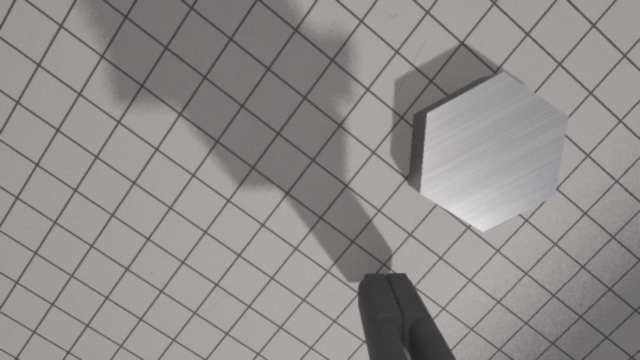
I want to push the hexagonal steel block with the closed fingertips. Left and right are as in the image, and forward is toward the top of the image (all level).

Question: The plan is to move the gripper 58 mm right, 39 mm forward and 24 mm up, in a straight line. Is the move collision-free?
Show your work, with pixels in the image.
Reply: Path of the gripper's tip: [384, 293] to [574, 229]
Height above the table: 11 mm to 36 mm
Nothing is in the way.
Answer: Yes
